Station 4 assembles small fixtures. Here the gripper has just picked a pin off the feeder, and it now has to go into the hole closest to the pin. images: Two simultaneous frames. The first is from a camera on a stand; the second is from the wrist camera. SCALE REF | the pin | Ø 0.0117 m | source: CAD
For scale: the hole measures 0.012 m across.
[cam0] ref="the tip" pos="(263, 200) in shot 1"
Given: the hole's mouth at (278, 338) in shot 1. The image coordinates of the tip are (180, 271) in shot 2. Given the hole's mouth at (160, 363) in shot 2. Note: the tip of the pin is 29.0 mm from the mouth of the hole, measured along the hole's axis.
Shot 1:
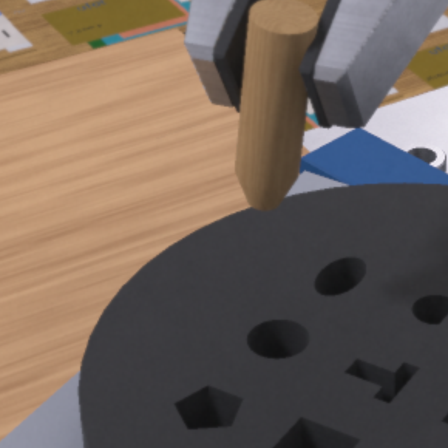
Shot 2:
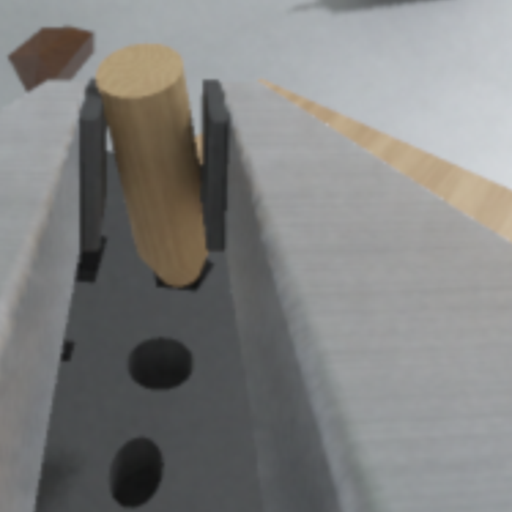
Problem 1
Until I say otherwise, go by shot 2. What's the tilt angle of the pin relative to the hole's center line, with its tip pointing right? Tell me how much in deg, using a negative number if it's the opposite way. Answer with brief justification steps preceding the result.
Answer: Tip at (180, 271)
30 mm back along its center line: (151, 127)
If it were straight, that would be at (178, 127)
The difference has a component of 27.6 px left
At about 7.26 px/mm, that's 27.6 / 7.26 = 3.8 mm
Its top leans asin(3.8 / 30) = 7° that way, so its tip points right
Answer: +7
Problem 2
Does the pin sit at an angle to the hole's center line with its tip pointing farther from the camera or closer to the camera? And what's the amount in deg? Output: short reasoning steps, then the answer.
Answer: If it were straight, the pin would be seen about 41° from end-on
It's seen about 42° from end-on
Its top leans 42 - 41 = 1° farther from the camera, so its tip points closer to the camera
Answer: closer, 1 deg
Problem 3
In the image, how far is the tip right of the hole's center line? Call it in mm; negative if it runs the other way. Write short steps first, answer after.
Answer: Tip at (180, 271), hole at (160, 363)
Gap along the axis ≈ 29.0 mm
Pushed straight in, it lands at (181, 378)
Its miss has a component of 20.3 px right
Scale that way ≈ 5.67 px/mm
Offset = 20.3 / 5.67 = 3.6 mm
Answer: +3.6
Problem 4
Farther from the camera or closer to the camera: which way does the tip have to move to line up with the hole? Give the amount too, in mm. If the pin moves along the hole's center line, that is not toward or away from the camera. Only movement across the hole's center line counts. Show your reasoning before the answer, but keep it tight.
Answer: Shot 2: tip at (180, 271), hole at (160, 363)
Shot 1: tip at (263, 200), hole at (278, 338)
Let g be the gap along the axis, d the offset away from shot 2's camera, and s the offset to the right in shot 2
s ≈ 3.6 mm
In shot 2 it looks 14.4 mm out along the axis: 0.59 g + 0.81 d - 0.01 s = 14.4
In shot 1 it looks 25.5 mm out along the axis: 0.78 g - 0.58 d + 0.25 s = 25.5
Solving: g = 29.1 mm, d = -3.3 mm
Answer: farther, 3.3 mm
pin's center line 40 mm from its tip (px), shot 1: (283, 16)
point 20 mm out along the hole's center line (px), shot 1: (275, 254)
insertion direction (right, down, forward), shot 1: [-0.06, 0.83, 0.55]
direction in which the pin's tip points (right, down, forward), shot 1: [-0.18, 0.79, 0.58]
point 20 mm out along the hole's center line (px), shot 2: (158, 292)
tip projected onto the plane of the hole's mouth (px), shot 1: (267, 324)
